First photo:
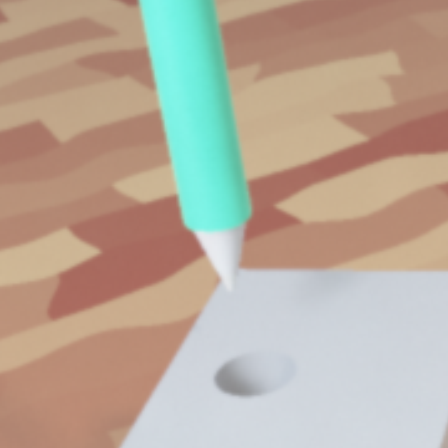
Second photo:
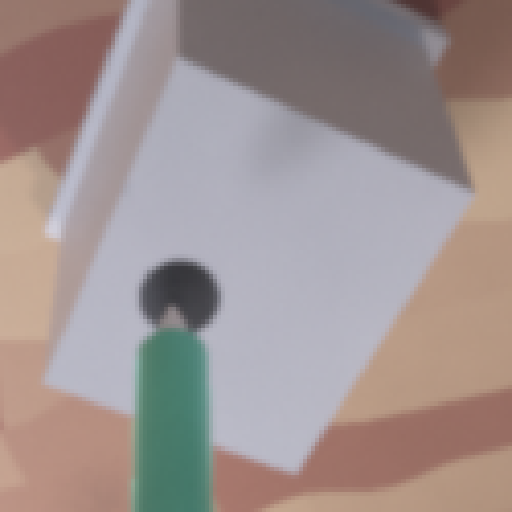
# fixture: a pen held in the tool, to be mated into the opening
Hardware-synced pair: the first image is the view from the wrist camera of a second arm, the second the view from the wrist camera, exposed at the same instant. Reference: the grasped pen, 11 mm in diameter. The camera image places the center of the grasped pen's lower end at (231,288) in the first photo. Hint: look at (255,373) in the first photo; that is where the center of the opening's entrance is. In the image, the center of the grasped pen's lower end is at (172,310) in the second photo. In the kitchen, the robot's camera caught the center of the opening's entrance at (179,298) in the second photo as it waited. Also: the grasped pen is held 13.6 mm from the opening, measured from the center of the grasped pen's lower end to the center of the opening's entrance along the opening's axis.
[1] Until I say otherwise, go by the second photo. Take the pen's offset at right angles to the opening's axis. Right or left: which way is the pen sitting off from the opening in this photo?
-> left
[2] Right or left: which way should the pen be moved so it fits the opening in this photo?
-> right
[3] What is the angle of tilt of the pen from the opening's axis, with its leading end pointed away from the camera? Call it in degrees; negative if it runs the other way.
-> 0
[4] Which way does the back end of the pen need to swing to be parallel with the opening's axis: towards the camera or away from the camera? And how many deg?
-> 0°
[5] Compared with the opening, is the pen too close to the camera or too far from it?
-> Too close
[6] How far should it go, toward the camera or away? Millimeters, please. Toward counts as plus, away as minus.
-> -6.0 mm
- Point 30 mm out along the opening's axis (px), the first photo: (226,216)
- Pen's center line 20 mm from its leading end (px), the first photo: (211,182)
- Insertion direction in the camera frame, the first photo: [0.06, 0.85, 0.52]
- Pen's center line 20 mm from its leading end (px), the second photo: (172,383)
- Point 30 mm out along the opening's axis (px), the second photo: (179,403)
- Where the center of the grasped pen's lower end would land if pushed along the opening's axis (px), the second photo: (172,265)
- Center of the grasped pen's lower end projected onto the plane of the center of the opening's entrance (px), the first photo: (244,356)
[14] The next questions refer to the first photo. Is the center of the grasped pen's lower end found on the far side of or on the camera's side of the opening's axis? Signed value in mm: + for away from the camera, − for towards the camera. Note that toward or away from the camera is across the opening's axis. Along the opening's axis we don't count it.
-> 5.9
